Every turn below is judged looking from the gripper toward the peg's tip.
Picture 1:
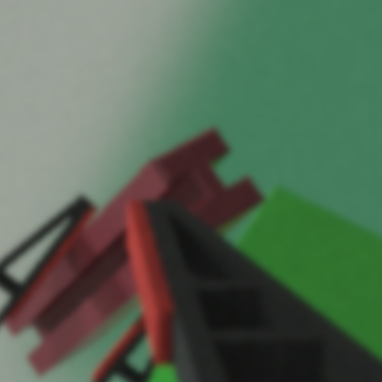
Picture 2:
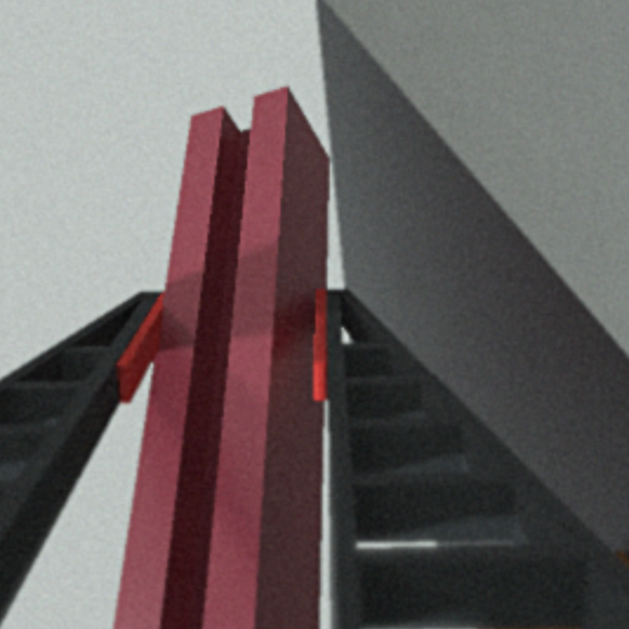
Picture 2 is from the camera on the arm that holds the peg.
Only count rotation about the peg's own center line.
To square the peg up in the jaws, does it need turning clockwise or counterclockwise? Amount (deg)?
clockwise, 22°
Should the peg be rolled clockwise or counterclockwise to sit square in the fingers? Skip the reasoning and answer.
clockwise
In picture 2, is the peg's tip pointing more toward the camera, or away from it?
away
